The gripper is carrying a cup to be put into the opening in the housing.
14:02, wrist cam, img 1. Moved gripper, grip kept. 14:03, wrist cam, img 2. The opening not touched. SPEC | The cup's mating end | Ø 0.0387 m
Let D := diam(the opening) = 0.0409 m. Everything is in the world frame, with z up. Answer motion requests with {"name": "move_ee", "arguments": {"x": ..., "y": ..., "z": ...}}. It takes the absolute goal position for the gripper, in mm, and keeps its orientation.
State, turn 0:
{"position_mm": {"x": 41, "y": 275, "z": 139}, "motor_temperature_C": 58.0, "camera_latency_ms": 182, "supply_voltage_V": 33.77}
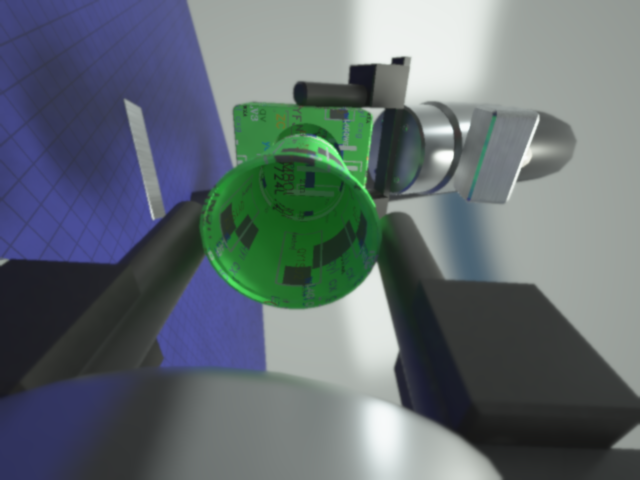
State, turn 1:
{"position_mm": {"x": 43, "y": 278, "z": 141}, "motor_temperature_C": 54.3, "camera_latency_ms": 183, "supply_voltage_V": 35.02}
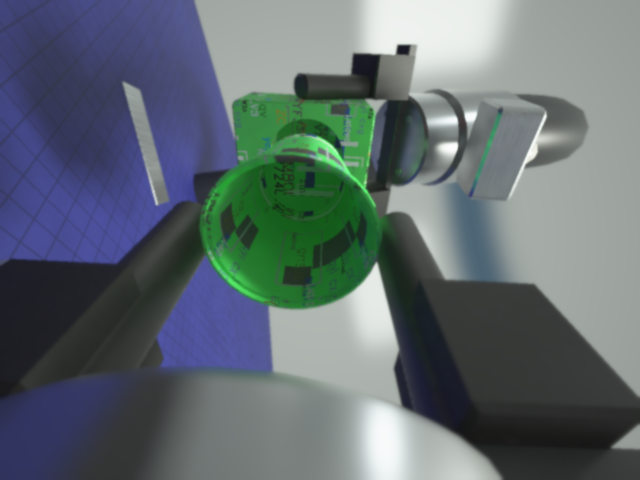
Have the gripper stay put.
{"name": "move_ee", "arguments": {"x": 43, "y": 278, "z": 141}}
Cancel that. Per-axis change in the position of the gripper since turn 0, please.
{"x": 2, "y": 3, "z": 2}
